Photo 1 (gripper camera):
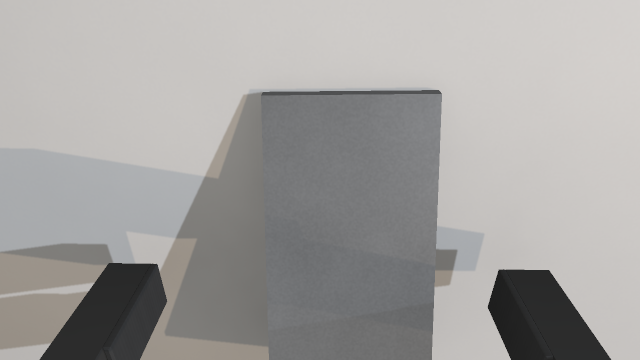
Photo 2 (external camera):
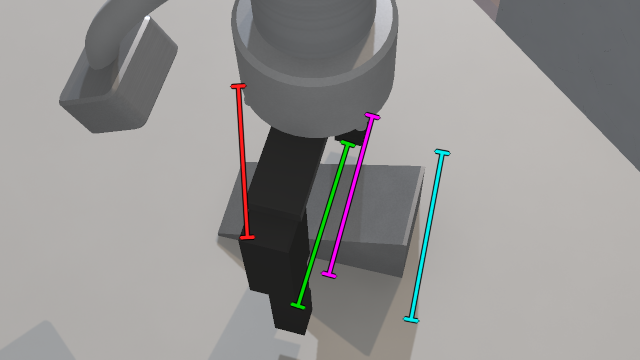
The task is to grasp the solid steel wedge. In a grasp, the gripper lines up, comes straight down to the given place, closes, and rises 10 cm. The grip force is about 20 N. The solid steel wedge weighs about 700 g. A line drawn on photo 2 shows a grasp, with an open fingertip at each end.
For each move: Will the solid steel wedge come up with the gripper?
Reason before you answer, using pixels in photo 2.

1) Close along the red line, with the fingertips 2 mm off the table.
Open fingertips: (238, 86) and (247, 237)
Way in: a finger hits the solid steel wedge at (259, 236).
Answer: No
